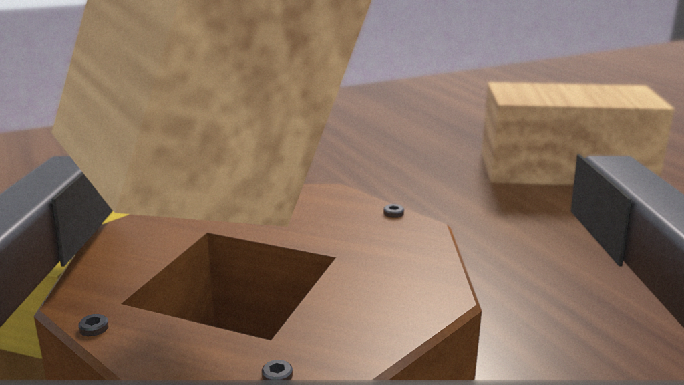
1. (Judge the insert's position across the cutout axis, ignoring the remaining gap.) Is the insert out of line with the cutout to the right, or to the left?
left
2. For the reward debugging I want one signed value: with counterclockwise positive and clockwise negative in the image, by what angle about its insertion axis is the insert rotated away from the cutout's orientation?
-33°
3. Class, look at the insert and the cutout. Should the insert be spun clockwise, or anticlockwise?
anticlockwise
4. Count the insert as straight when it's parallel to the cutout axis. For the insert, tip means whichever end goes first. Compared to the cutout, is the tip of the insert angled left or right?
Left.
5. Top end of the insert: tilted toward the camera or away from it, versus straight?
Away
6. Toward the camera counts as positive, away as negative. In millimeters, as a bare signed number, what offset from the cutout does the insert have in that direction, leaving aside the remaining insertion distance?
9
